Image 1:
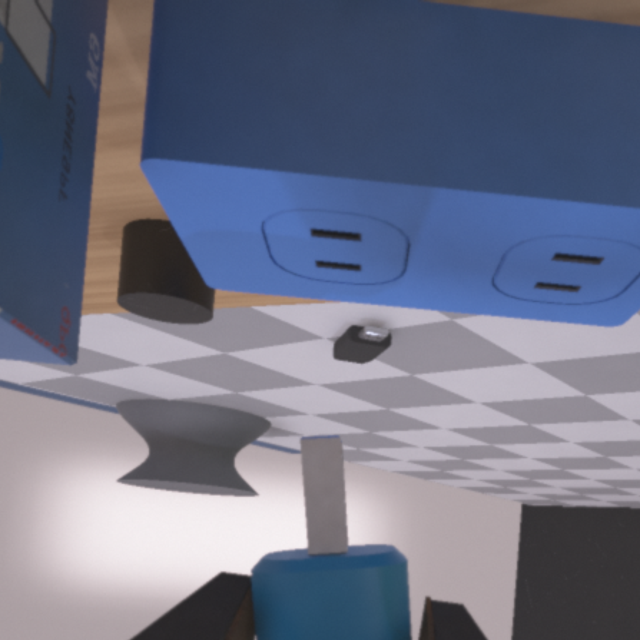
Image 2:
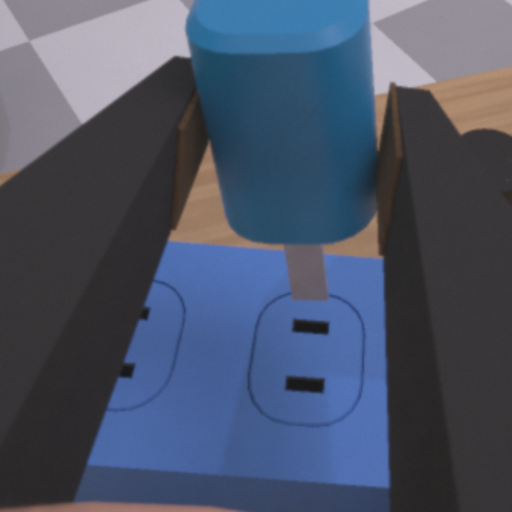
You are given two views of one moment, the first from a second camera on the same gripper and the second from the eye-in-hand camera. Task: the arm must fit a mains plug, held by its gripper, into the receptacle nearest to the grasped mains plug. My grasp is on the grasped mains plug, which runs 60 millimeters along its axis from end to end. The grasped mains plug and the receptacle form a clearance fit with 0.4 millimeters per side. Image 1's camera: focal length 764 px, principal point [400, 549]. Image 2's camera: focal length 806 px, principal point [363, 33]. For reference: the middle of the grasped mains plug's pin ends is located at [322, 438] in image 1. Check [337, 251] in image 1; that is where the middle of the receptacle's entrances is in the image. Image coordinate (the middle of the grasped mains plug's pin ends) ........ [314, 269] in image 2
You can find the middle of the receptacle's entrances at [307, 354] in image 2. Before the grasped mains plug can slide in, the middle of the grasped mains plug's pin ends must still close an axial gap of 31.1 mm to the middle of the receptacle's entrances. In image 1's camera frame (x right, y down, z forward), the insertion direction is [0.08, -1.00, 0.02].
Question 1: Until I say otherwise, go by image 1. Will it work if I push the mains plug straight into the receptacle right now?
Not yet. Tilt the mains plug's tail end 8 deg to the left and 5 deg nearer to the camera, pivoting on its tip. Then guide it straight in.

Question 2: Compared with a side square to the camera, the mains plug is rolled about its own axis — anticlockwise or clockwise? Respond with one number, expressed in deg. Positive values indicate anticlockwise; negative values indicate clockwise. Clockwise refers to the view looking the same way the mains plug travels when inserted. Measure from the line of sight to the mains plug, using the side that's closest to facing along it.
2
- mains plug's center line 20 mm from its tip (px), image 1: [330, 558]
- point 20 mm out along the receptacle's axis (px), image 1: [327, 371]
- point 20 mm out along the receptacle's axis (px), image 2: [311, 303]
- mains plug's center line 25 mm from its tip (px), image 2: [301, 171]
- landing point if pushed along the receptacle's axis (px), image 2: [308, 354]
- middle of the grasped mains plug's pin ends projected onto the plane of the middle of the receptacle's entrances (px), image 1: [337, 251]

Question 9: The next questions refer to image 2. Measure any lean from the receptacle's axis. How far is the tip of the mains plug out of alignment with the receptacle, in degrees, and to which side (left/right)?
8 degrees, right

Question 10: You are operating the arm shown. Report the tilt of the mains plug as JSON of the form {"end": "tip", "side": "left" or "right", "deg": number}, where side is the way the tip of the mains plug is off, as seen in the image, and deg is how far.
{"end": "tip", "side": "right", "deg": 8}
